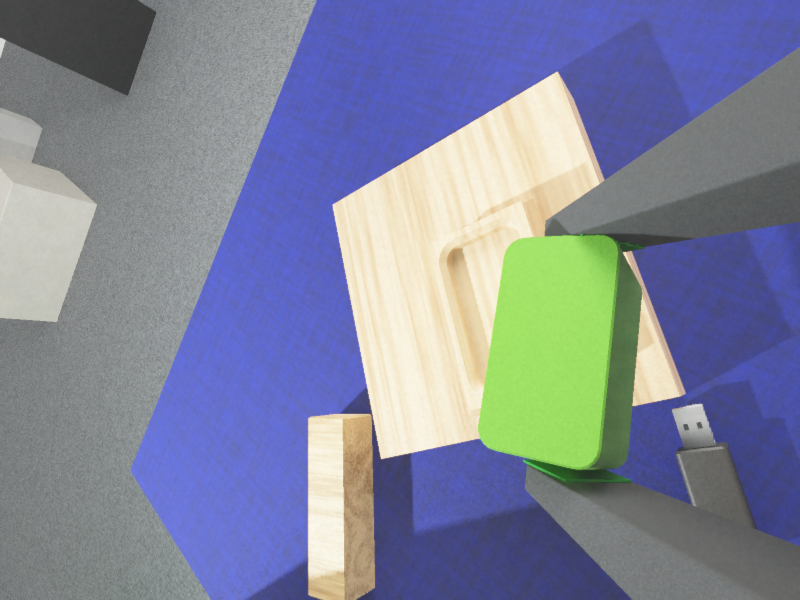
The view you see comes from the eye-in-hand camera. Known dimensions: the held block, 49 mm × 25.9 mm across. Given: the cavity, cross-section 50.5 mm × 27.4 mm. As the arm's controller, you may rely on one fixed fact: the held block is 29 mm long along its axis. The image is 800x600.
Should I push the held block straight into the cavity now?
Not yet. Swing the held block's rear end 9 degrees down in the image and 2 degrees toward the camera, pivoting on its leading end. Twist it 22 degrees counterclockwise, as seen from its rear end. Move the held block 12 mm up in the image and 32 mm away from the camera. Then guide it straight in.
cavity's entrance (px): (495, 306)
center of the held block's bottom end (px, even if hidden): (581, 365)
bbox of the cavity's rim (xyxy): [440, 218, 560, 394]
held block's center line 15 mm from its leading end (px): (565, 354)
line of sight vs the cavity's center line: 24 degrees
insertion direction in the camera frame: [0.56, 0.12, 0.82]
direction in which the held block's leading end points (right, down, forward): [0.56, 0.28, 0.78]
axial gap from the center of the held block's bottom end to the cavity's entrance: 11 mm
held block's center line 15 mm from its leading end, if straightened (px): (565, 364)
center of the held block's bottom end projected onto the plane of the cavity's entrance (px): (591, 365)
